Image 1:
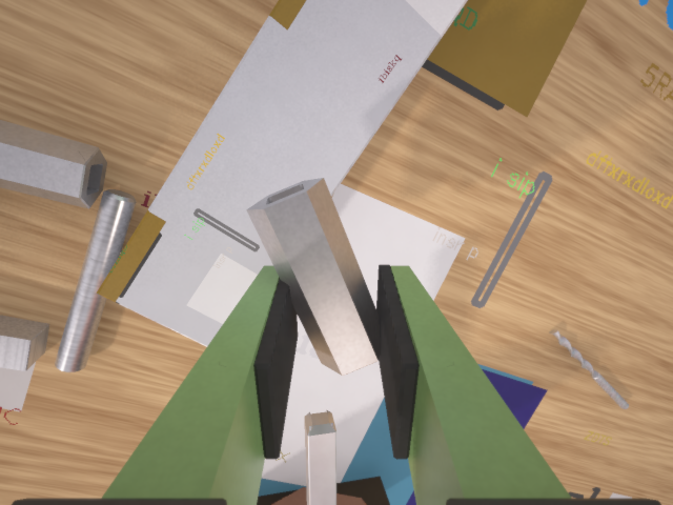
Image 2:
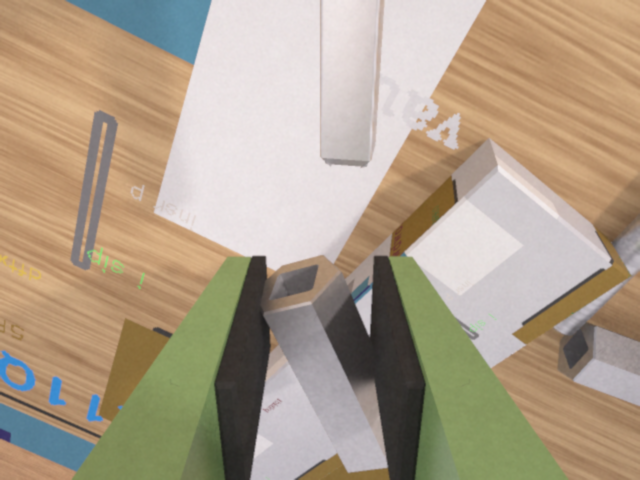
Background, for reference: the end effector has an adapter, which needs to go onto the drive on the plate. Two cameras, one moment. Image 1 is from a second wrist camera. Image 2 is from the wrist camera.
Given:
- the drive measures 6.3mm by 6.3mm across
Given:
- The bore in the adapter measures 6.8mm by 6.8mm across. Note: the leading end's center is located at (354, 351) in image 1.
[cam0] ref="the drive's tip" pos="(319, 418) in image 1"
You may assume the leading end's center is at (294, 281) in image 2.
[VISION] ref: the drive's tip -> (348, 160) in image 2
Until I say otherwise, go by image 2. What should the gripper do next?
Swing the adapter's back end 21° to the left and 5° away from the viewer, pivoting on its leading end. Roll it 4° anticlockwise, as seen from its back end. Shift the adapter 7 mm to the right and 2 mm away from the viewer. Then slide it straight on.
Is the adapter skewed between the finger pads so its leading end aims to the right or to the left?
left
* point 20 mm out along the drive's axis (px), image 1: (318, 336)
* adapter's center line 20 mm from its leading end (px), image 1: (316, 265)
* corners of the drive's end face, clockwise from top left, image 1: (306, 412), (329, 409), (333, 425), (309, 428)
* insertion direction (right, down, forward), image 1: [0.00, 0.96, 0.29]
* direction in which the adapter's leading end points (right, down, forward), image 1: [0.36, 0.87, 0.34]
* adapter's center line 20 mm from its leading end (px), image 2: (342, 380)
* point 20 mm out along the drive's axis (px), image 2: (344, 285)
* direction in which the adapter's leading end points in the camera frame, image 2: [-0.36, -0.83, -0.42]
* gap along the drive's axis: 18 mm
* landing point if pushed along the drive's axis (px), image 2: (290, 165)
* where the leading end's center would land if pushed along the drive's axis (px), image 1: (353, 424)
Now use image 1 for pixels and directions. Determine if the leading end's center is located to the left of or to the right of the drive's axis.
right
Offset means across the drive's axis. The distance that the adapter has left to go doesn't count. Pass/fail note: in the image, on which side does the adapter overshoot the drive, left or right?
Right
